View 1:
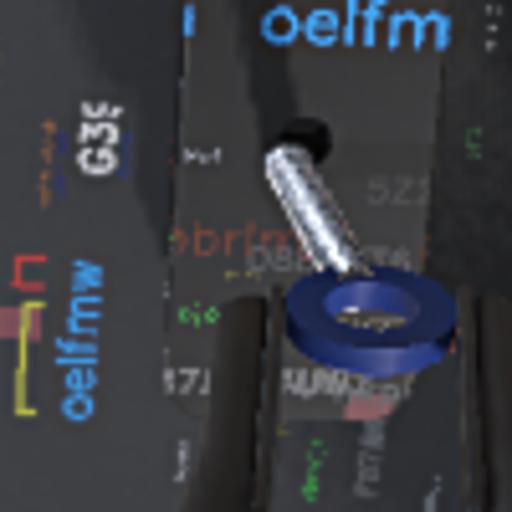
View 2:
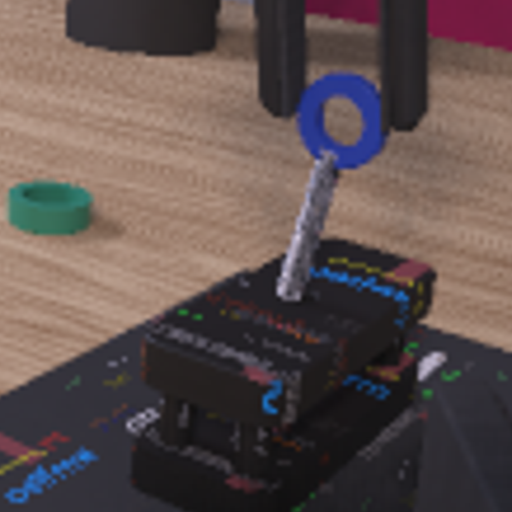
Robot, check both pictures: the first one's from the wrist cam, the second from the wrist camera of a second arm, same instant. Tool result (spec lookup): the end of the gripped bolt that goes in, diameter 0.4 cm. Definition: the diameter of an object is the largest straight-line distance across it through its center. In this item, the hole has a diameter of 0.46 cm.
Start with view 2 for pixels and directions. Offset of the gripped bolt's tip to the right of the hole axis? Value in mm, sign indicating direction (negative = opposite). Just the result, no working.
-2

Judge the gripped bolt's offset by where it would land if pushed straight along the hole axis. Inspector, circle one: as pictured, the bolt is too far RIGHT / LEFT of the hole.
Left

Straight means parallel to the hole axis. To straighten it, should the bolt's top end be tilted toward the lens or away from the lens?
Away from the lens, 5 degrees.

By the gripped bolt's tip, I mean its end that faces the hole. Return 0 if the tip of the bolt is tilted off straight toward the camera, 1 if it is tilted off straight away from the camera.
1

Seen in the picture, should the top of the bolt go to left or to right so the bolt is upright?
left

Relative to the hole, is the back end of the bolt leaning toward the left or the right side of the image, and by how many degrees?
Toward the right side, 9 degrees

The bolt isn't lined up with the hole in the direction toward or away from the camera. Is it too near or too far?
Too near
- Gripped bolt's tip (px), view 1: (287, 163)
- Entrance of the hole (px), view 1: (306, 142)
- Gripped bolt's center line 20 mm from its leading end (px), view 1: (344, 268)
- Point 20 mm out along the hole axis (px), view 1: (320, 243)
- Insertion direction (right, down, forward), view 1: [-0.16, -0.30, 0.94]
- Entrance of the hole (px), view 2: (303, 296)
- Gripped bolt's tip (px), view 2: (288, 294)
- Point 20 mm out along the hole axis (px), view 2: (320, 168)
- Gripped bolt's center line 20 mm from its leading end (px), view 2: (326, 173)
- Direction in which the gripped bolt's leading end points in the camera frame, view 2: [-0.22, 0.89, 0.40]
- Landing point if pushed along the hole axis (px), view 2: (287, 297)
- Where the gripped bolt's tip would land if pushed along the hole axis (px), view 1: (286, 160)

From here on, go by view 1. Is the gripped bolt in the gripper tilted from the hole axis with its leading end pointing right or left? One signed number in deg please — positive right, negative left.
-10
